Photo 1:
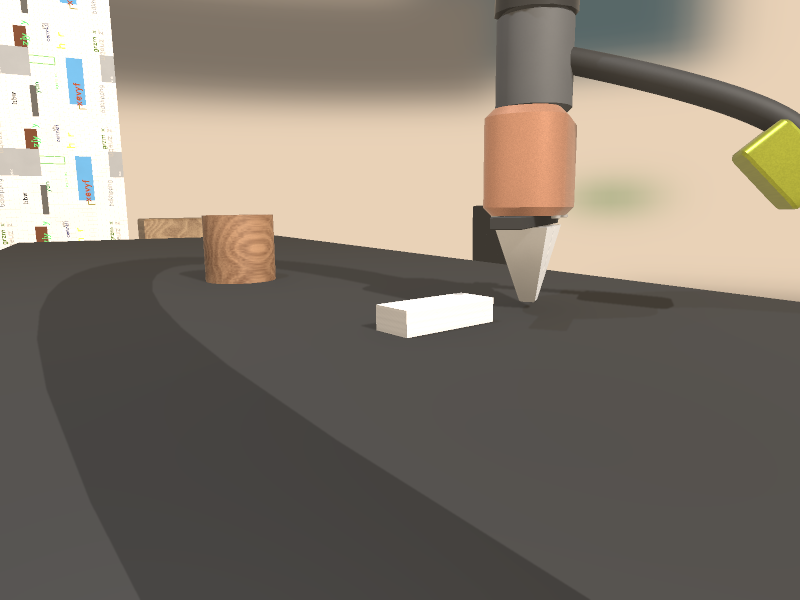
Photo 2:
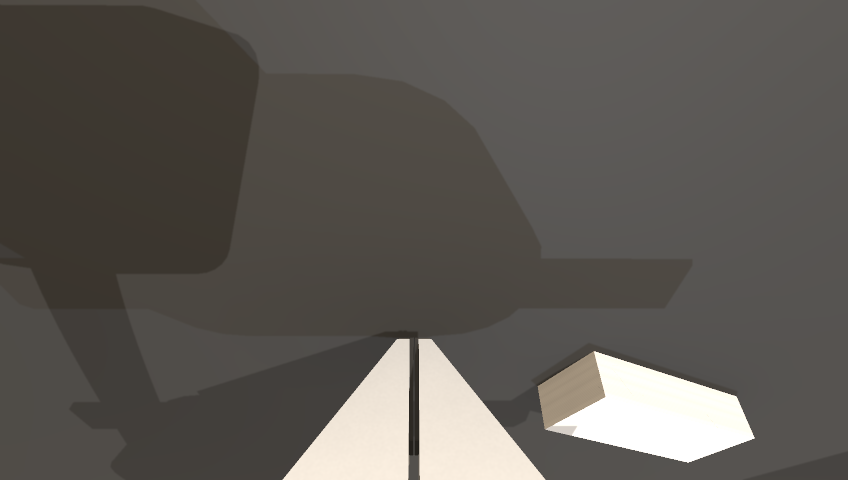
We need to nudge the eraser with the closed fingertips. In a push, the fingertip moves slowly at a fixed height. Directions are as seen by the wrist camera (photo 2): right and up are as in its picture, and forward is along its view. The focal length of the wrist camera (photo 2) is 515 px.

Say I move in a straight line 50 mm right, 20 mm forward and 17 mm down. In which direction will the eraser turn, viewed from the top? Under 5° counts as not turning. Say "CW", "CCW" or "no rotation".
no rotation
